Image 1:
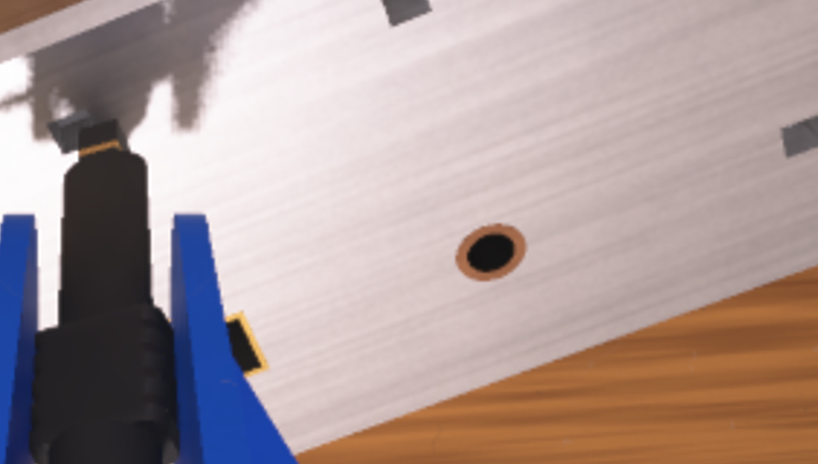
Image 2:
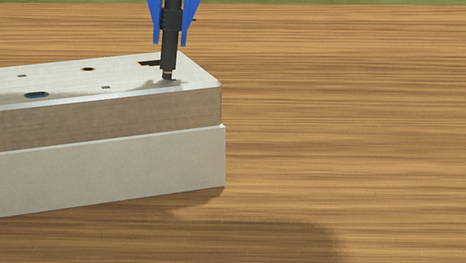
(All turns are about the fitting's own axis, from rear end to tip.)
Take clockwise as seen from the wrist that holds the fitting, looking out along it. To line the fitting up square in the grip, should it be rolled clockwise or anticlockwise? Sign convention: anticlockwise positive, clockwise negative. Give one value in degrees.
-21
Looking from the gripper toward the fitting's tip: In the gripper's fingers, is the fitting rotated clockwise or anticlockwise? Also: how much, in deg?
21 deg anticlockwise
